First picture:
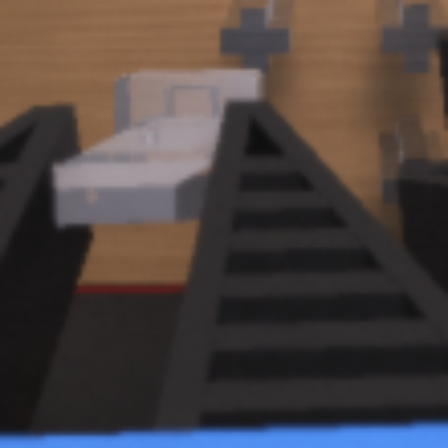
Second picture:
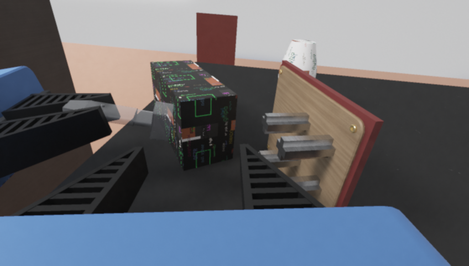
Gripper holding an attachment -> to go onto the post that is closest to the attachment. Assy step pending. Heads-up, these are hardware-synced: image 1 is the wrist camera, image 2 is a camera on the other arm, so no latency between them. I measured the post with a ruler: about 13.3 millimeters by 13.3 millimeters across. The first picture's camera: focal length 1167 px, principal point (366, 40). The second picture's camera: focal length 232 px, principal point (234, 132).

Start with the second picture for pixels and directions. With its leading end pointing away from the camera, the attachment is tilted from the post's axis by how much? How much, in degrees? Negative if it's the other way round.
+5.8

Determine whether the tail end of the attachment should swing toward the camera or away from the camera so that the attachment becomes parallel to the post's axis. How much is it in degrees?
5.8° away

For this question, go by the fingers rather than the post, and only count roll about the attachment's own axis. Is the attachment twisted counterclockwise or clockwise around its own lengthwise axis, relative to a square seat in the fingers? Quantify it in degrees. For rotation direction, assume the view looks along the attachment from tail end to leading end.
0.1° counterclockwise

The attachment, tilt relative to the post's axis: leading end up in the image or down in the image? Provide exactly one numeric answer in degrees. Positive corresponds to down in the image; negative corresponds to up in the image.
+10.4

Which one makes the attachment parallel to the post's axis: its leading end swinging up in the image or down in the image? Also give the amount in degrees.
10.4° up

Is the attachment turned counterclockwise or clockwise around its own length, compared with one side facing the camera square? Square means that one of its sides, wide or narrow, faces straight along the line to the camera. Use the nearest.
clockwise

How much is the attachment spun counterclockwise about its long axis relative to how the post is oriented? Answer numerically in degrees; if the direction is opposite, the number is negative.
+0.7
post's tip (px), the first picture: (254, 41)
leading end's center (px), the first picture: (198, 137)
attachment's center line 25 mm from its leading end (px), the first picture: (171, 159)
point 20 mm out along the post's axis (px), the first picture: (245, 67)
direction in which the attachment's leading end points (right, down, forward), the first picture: [-0.02, -0.02, 1.00]
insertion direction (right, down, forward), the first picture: [-0.02, -0.23, 0.97]
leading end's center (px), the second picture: (171, 122)
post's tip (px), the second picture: (264, 123)
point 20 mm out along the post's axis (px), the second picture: (236, 124)
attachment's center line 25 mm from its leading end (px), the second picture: (129, 115)
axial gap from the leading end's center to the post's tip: 62.1 mm
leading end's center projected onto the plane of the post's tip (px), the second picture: (263, 120)
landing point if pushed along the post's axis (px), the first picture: (238, 36)

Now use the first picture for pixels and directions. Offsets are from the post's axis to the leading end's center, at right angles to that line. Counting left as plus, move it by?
-3.1 mm

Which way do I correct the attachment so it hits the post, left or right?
right
